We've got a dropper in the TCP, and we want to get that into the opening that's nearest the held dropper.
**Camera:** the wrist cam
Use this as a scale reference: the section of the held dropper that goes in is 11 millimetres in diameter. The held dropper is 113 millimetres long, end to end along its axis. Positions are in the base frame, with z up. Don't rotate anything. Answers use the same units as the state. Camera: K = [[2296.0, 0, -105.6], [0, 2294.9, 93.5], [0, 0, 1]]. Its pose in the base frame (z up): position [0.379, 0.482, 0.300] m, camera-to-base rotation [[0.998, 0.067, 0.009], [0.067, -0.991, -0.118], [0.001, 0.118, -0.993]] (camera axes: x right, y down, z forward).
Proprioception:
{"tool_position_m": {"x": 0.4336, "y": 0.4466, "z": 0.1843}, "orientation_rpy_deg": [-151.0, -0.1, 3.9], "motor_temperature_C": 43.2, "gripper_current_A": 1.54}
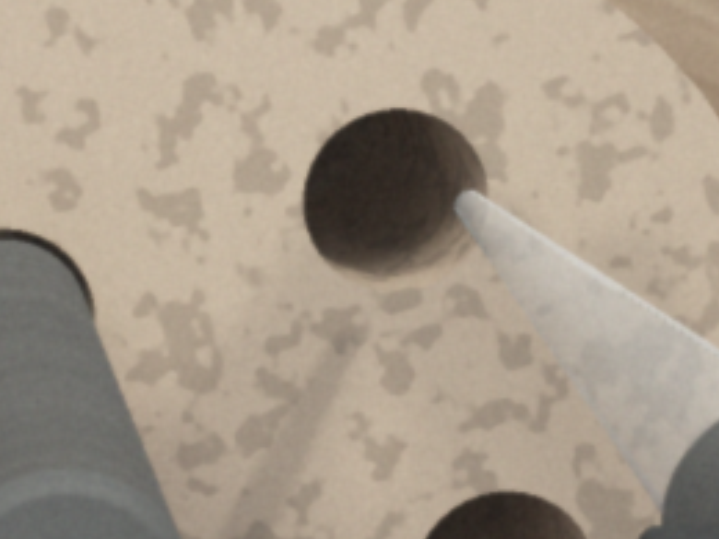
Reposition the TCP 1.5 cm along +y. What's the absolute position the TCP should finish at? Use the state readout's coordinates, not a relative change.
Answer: {"x": 0.4336, "y": 0.4616, "z": 0.1843}

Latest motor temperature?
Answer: 43.2 C

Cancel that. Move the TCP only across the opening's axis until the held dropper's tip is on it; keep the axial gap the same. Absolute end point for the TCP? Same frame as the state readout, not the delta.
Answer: {"x": 0.4298, "y": 0.4454, "z": 0.1843}
